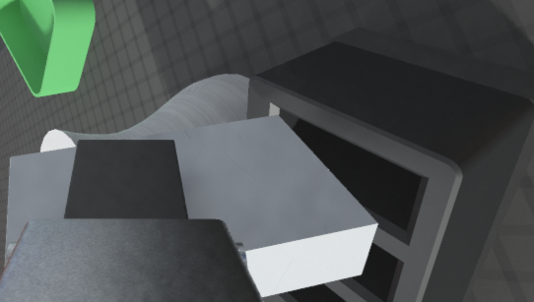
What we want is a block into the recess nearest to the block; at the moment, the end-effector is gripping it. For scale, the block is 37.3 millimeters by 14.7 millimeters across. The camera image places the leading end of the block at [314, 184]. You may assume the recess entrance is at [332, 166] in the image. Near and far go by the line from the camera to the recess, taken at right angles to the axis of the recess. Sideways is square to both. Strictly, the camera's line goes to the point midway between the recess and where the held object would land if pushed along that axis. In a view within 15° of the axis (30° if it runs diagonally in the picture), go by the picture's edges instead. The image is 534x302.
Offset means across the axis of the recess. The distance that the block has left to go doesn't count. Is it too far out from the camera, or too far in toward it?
Too far in toward the camera, 9.0 mm.

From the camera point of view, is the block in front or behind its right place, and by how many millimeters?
In front, 9.0 mm

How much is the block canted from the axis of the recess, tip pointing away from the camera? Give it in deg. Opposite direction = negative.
-12

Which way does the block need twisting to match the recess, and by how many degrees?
Counterclockwise, 3°

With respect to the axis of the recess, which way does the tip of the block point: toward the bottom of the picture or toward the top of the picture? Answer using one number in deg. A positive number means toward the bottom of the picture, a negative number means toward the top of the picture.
19
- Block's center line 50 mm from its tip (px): [104, 224]
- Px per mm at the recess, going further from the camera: 2.7
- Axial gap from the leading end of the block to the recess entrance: 17.2 mm
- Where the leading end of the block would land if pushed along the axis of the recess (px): [357, 156]
